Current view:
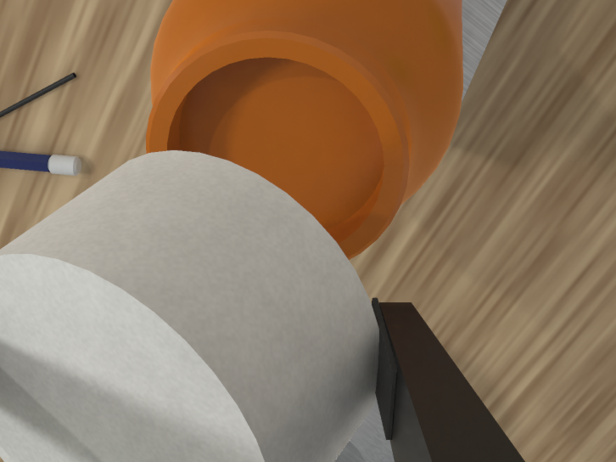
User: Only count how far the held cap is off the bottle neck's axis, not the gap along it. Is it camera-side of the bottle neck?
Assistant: No.
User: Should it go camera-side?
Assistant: Yes.
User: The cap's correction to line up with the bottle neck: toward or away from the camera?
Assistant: Toward
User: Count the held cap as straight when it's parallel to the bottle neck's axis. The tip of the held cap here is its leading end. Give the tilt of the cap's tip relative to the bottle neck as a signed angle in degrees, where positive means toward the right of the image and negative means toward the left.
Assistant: +18°
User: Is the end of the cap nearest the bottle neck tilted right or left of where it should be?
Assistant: right
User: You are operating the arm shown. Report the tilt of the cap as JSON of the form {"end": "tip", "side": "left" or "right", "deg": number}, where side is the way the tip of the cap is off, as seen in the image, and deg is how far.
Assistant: {"end": "tip", "side": "right", "deg": 18}
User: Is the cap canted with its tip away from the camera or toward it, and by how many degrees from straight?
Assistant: Tip toward the camera, 11°
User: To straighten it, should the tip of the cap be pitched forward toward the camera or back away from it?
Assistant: The tip should be pitched back away from the camera.
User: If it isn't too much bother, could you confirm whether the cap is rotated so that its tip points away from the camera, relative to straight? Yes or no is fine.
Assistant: No
